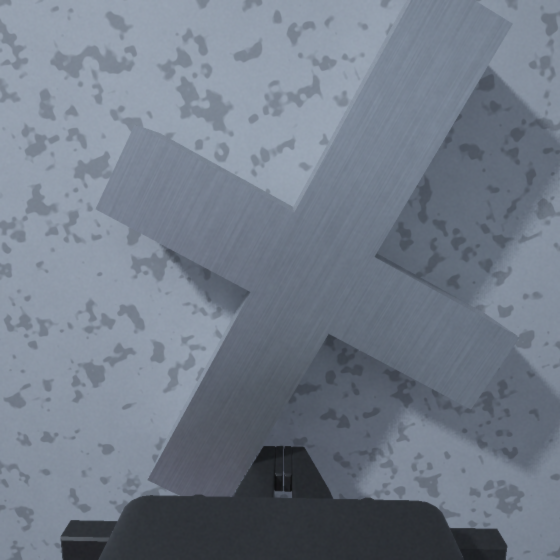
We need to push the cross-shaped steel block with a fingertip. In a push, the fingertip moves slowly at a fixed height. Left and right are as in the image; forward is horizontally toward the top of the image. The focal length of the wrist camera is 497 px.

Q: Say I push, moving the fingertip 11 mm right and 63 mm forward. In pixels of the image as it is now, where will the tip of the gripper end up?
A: (322, 246)

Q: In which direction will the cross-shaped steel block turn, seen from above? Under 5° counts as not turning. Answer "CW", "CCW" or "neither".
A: neither
